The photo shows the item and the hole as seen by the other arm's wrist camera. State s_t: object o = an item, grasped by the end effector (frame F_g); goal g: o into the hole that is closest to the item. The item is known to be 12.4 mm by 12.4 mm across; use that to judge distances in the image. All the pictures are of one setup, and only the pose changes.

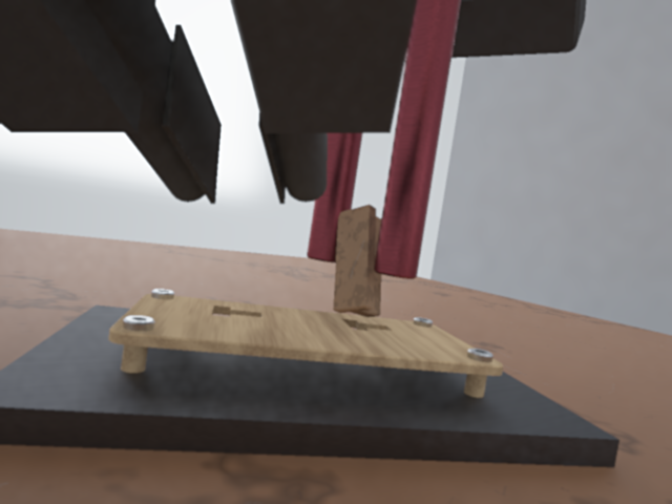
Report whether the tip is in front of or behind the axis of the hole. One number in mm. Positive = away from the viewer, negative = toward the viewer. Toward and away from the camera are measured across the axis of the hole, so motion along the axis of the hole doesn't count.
-0.7
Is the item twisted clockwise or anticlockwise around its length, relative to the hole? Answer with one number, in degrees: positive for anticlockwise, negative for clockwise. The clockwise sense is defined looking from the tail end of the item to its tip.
35
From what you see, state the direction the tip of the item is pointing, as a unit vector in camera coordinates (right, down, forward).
[-0.06, 0.94, -0.32]

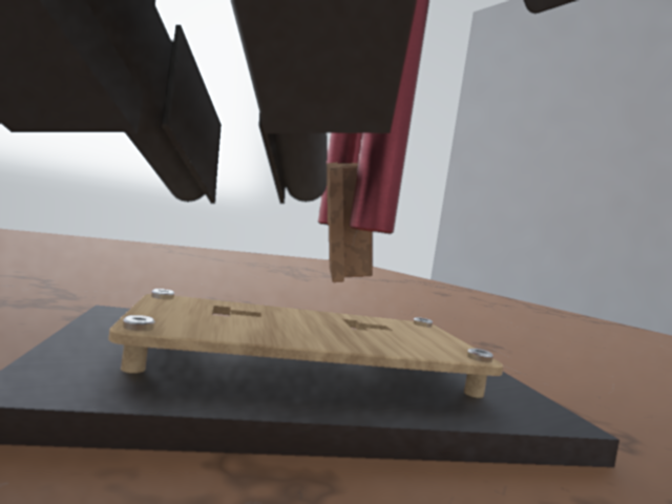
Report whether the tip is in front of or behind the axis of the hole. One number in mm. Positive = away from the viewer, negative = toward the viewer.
-2.1
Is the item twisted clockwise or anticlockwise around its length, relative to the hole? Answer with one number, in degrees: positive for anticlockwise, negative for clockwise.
-7
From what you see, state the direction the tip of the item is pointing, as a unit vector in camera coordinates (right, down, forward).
[0.02, 0.95, 0.30]

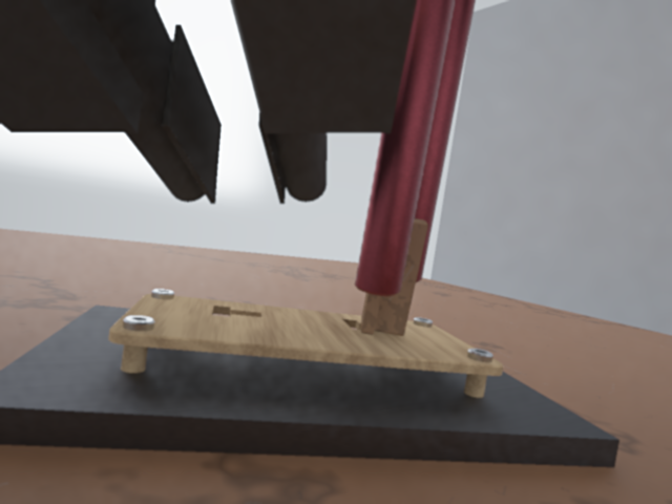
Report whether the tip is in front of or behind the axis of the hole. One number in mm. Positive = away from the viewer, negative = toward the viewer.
-7.9
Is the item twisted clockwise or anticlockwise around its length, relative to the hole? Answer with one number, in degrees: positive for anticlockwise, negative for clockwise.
-15
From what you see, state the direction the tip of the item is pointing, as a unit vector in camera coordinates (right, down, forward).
[-0.17, 0.96, 0.21]

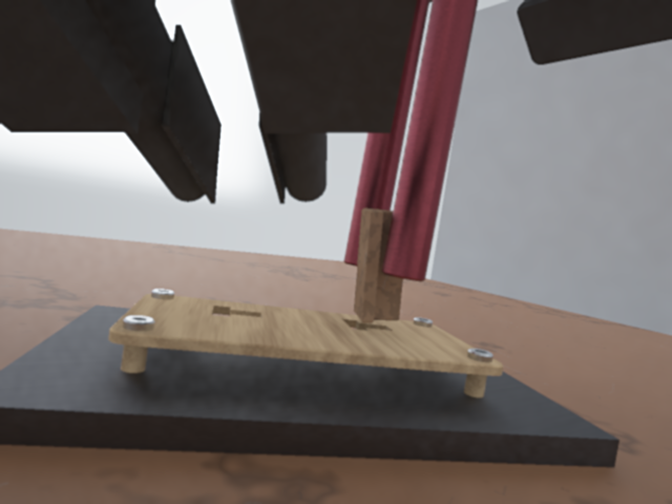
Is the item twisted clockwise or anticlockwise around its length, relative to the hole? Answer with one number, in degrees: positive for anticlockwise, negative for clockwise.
-3
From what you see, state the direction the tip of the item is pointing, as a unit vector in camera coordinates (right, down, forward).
[-0.08, 0.99, 0.11]

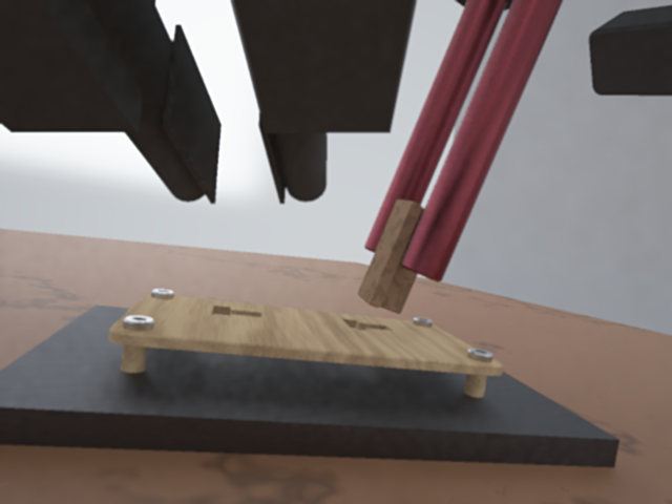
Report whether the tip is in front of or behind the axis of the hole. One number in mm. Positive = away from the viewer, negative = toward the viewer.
2.6
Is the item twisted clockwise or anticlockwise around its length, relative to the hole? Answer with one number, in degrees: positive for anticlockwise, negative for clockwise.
3
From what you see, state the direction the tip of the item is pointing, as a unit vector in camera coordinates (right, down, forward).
[-0.38, 0.92, 0.06]

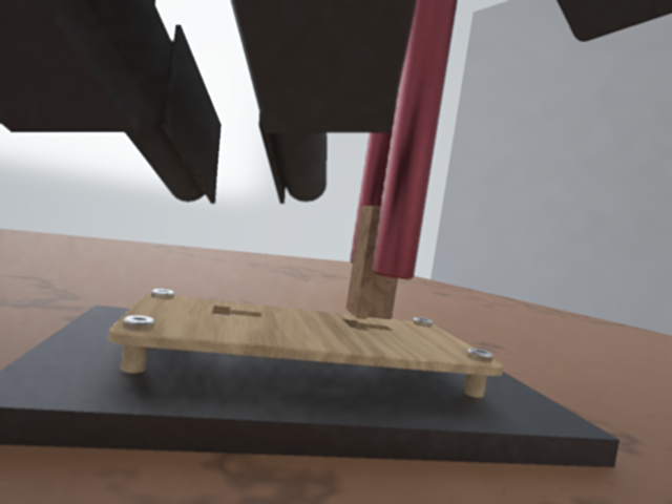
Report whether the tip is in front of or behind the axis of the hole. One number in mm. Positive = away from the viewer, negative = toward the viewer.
0.0
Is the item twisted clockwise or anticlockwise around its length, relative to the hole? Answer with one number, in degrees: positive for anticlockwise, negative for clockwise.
0
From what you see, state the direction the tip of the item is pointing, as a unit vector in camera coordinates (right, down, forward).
[-0.15, 0.99, 0.05]

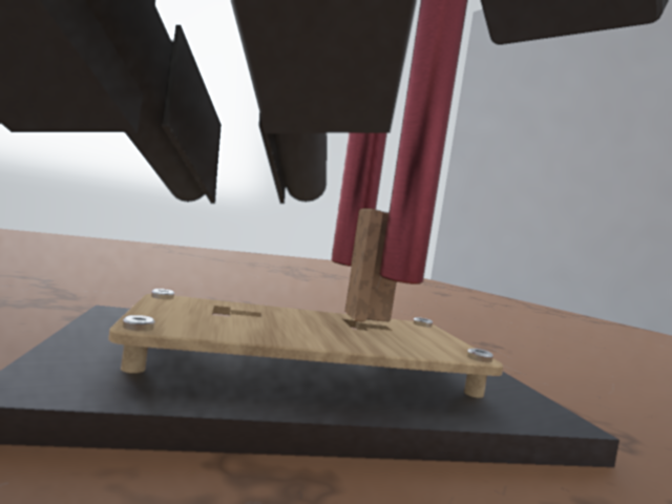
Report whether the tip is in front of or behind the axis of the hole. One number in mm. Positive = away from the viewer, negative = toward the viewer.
-0.1
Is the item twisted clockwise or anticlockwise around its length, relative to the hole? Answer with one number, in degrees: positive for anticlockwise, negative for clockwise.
0
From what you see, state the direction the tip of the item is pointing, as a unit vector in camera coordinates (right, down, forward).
[-0.15, 0.99, 0.05]

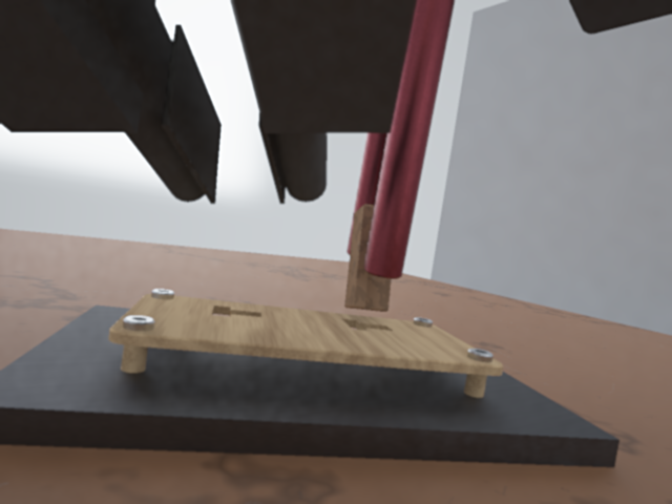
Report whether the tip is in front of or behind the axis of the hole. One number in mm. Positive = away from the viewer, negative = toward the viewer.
7.7
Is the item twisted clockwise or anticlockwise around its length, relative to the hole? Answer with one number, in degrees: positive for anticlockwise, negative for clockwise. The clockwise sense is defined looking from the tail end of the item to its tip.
-2
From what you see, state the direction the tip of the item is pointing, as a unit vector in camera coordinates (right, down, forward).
[-0.11, 0.98, -0.14]
